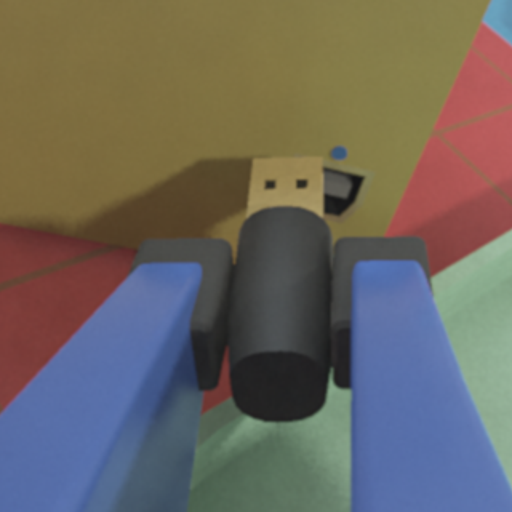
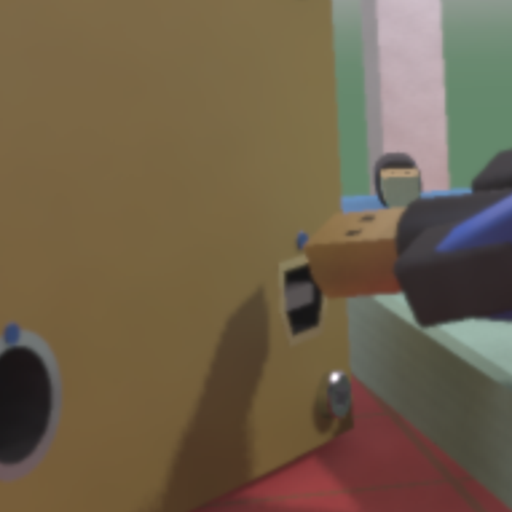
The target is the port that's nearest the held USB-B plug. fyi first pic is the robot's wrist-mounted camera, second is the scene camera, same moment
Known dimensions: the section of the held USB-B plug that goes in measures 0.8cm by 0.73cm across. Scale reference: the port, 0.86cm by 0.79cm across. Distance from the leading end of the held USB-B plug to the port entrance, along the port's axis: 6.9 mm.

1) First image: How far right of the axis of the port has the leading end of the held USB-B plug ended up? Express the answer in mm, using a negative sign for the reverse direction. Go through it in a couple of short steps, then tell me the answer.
Tip at x=289, y=182, port at x=325, y=191
Gap along the axis ≈ 6.9 mm
Pushed straight in, it lands at x=292, y=145
Its miss has a component of 35.2 px left
Scale that way ≈ 7.77 px/mm
Offset = 35.2 / 7.77 = 4.5 mm
Answer: -4.5
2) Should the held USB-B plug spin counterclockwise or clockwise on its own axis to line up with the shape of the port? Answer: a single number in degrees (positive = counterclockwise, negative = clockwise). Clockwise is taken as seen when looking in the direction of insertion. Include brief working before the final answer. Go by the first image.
Across its tip, its midline runs from x=256, y=183 to x=323, y=181
Matched to the port, that would run from x=257, y=174 to x=322, y=189
So it's rolled about 17° counterclockwise
Answer: -17
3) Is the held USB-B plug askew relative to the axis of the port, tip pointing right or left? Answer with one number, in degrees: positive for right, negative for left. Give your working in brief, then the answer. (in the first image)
Tip at x=289, y=182
30 mm back along its center line: x=280, y=366
If it were straight, that would be at x=275, y=389
The difference has a component of 4.5 px right
At about 10.66 px/mm, that's 4.5 / 10.66 = 0.4 mm
Its tail end leans asin(0.4 / 30) = 1° that way, so its tip points left
Answer: -1
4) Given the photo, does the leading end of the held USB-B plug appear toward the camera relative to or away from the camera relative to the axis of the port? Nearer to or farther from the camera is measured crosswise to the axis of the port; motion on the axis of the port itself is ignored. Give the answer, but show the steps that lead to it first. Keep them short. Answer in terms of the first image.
The first image: tip at x=289, y=182, port at x=325, y=191
The second image: tip at x=326, y=258, port at x=304, y=297
Let g be the gap along the axis, d the offset away from the first image's camera, and s the offset to the right in the first image
s ≈ -4.5 mm
In the first image it looks -0.9 mm out along the axis: 0.66 g + 0.75 d + 0.02 s = -0.9
In the second image it looks -4.6 mm across the axis (down is positive): 0.91 d - 0.42 s = -4.6
Solving: g = 6.9 mm, d = -7.1 mm
Answer: Toward
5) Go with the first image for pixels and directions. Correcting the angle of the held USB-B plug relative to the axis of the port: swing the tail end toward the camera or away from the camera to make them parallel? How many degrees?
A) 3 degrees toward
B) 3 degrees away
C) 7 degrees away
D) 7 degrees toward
C
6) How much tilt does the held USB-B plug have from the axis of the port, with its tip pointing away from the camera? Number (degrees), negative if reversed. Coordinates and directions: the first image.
7
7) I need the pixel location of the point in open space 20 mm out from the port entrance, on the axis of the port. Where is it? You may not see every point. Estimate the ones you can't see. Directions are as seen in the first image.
x=322, y=305
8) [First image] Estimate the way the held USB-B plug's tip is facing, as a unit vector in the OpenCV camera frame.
[-0.03, -0.67, 0.74]
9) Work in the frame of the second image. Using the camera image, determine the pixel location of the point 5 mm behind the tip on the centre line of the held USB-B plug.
x=364, y=255
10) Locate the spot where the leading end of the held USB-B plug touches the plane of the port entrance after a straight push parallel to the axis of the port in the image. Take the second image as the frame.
x=274, y=255
